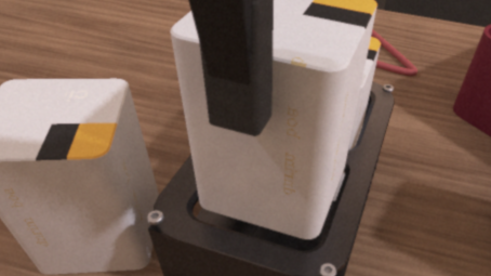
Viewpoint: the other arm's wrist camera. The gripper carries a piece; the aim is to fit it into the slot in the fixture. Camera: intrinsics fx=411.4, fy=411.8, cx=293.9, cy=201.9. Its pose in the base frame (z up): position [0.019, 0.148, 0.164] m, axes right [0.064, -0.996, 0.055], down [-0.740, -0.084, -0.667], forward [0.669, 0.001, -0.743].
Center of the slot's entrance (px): (272, 185)
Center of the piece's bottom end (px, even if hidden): (276, 181)
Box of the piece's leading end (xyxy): [196, 134, 345, 242]
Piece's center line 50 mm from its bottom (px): (279, 72)
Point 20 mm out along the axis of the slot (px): (273, 148)
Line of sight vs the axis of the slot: 44°
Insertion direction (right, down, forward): [-0.06, 0.67, 0.74]
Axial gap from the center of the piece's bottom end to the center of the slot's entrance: 1.9 mm
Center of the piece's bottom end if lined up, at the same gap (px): (273, 182)
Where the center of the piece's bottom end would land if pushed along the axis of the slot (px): (276, 185)
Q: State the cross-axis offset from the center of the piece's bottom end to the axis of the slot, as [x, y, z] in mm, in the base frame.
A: [-0.6, 1.3, 0.0]
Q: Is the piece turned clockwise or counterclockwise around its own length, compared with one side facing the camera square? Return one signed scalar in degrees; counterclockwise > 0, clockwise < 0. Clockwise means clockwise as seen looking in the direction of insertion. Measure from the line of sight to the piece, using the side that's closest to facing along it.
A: -19
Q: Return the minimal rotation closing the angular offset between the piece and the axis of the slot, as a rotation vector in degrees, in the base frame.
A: [0, 0, 0]
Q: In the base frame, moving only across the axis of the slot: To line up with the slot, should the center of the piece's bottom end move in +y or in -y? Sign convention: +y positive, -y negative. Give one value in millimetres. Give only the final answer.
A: +1.3
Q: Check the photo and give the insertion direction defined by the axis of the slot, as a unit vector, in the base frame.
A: [0.00, 0.00, -1.00]
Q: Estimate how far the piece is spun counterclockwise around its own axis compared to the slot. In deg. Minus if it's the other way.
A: 0
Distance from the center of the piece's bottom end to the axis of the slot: 1.4 mm
